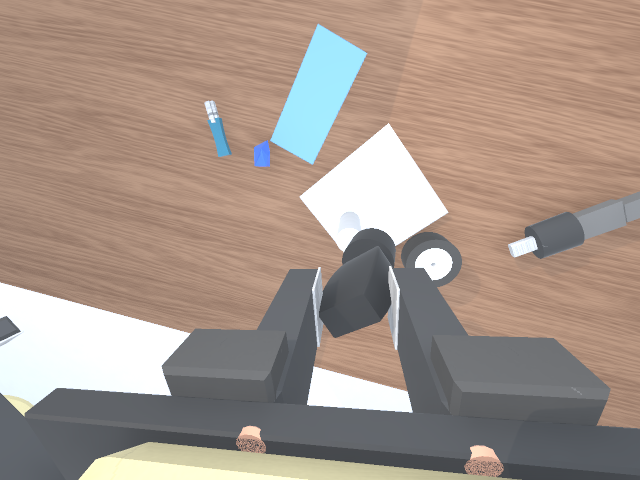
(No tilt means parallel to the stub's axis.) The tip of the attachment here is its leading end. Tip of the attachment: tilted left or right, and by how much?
Right by 12°
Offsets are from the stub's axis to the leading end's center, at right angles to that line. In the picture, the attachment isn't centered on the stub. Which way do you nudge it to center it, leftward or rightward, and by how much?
Leftward, 13.6 mm
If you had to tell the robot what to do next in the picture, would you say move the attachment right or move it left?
I'd say move it left.
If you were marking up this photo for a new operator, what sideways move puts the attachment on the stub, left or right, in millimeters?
Left, 13.6 mm
